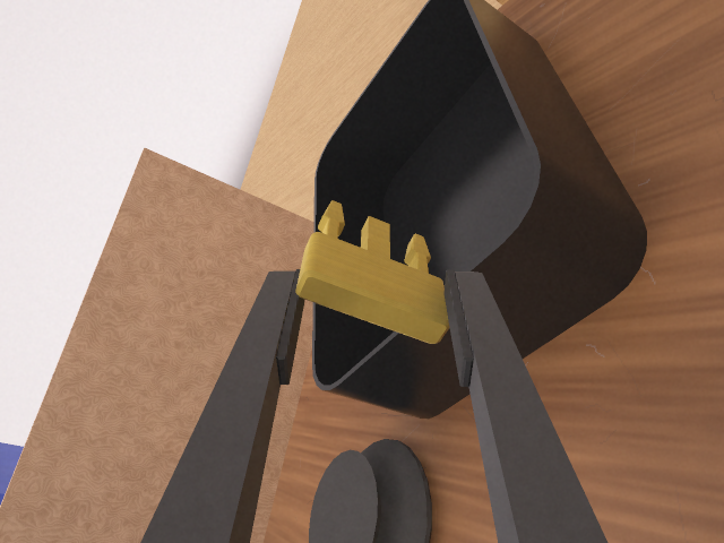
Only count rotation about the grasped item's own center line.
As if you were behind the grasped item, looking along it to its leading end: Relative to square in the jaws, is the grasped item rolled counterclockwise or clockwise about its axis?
Clockwise
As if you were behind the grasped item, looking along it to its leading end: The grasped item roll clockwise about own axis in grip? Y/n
Yes
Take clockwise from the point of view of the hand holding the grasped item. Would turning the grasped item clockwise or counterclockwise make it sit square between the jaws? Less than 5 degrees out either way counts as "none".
Counterclockwise
